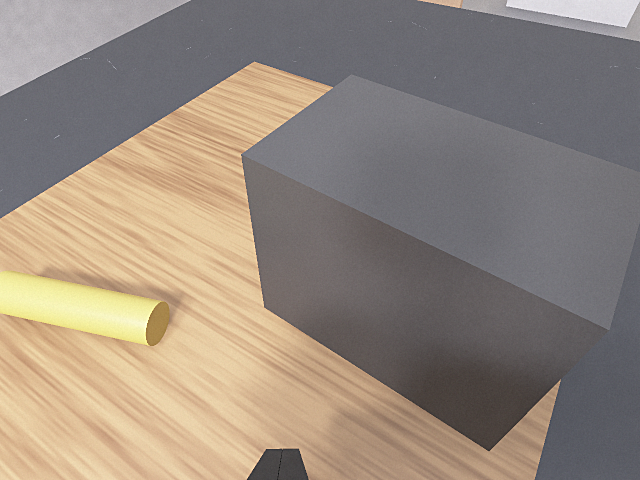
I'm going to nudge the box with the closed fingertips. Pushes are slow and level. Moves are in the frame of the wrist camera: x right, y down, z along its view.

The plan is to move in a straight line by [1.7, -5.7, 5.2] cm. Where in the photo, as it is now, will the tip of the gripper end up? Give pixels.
[330, 274]

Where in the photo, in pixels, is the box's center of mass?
[417, 255]

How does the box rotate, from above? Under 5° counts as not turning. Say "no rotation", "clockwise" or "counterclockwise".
clockwise

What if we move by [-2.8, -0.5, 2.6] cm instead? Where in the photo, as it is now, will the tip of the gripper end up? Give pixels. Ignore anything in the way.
[218, 412]

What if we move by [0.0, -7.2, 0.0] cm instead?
[282, 242]

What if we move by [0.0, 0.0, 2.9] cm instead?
[289, 420]
